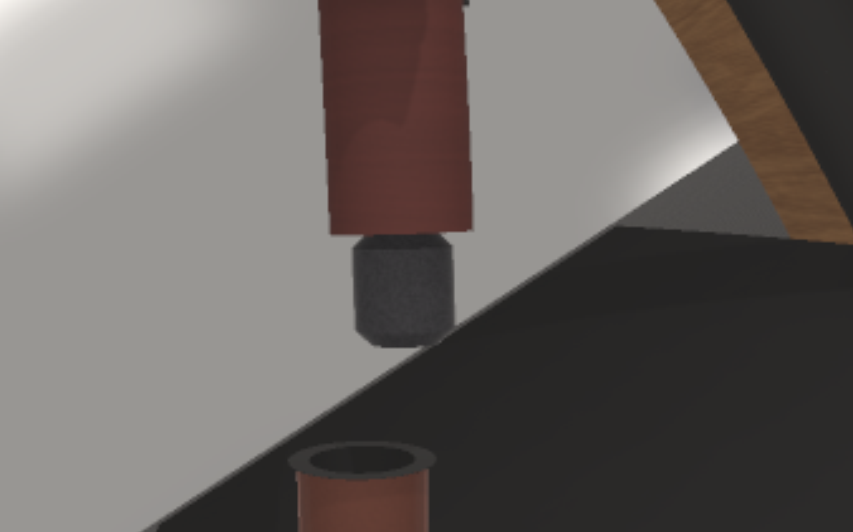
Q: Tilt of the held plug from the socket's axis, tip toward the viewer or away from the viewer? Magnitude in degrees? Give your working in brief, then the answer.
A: If it were straight, the held plug would be seen about 81° from end-on
It's seen about 82° from end-on
Its tail end leans 82 - 81 = 1° away from the viewer, so its tip points toward the viewer
=> Toward, 1 degree
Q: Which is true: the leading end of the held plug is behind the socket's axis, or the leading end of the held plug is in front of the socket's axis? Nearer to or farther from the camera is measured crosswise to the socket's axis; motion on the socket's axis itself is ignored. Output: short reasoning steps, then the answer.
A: Tip at (405, 343), socket at (362, 459)
Gap along the axis ≈ 14.1 mm
Pushed straight in, it lands at (406, 451)
Its miss has a component of 7.7 px away from the viewer
Scale that way ≈ 2.01 px/mm
Offset = 7.7 / 2.01 = 3.8 mm
=> Behind
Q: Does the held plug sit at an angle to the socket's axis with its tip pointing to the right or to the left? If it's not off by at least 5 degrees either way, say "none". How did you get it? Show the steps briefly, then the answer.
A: Tip at (405, 343)
30 mm back along its center line: (396, 104)
If it were straight, that would be at (399, 104)
The difference has a component of 3.1 px to the left
At about 8.09 px/mm, that's 3.1 / 8.09 = 0.4 mm
Its tail end leans asin(0.4 / 30) = 1° that way, so its tip points to the right
=> none
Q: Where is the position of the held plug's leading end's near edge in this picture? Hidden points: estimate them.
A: (406, 347)
